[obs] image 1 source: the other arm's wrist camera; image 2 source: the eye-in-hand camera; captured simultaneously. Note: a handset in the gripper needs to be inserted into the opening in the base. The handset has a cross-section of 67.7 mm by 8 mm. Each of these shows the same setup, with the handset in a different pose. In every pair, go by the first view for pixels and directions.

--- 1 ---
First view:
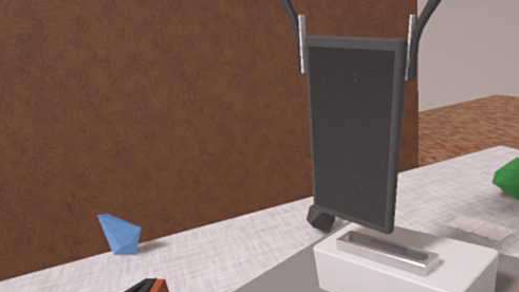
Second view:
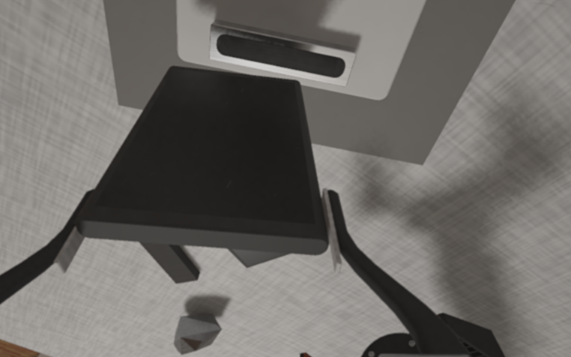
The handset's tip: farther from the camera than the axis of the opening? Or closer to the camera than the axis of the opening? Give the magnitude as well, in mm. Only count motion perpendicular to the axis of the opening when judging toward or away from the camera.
5.8 mm farther
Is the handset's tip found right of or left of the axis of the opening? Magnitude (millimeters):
21.5 mm left
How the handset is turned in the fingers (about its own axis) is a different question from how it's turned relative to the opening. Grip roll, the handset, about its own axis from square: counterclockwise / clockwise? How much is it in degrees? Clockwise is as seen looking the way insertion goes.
6° clockwise
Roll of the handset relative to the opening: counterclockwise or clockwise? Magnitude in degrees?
2° counterclockwise
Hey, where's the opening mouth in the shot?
[384, 246]
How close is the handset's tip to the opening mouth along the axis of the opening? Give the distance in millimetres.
20.5 mm

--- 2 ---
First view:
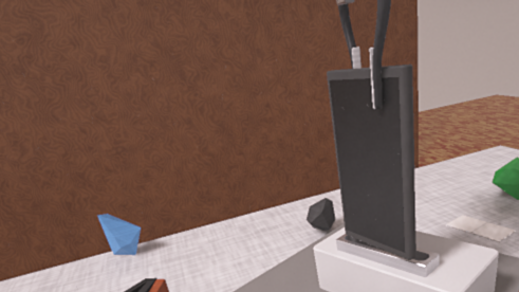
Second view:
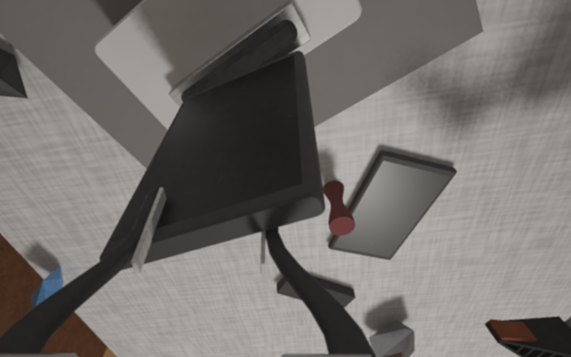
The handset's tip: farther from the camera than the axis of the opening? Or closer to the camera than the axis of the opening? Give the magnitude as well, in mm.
4.8 mm closer
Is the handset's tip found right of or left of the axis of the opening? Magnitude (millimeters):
4.3 mm left
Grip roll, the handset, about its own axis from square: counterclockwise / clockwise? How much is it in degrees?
23° counterclockwise
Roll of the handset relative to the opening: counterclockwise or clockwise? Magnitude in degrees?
11° clockwise
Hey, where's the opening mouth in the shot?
[384, 246]
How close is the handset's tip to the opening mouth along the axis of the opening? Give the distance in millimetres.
4.0 mm
